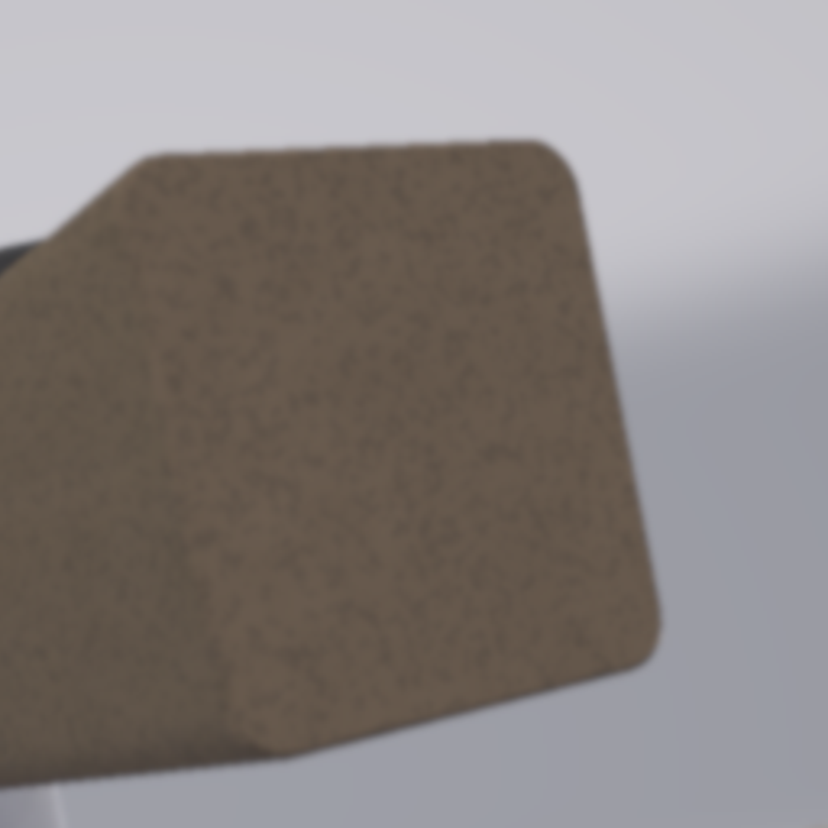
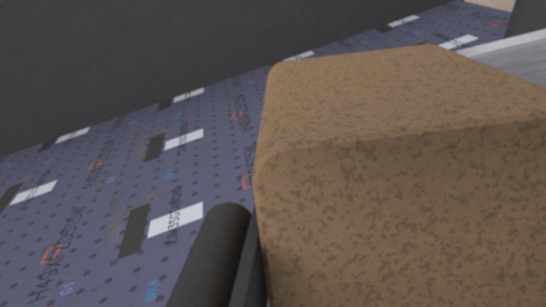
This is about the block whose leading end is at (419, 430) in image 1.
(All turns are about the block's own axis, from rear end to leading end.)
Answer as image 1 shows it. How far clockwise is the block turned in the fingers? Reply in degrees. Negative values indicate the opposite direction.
6

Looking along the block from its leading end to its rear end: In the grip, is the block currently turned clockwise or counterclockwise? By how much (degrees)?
6° clockwise

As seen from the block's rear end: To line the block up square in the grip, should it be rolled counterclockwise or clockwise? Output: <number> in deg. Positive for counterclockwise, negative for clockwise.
-6

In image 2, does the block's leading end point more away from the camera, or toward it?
away

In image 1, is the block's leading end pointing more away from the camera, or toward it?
toward
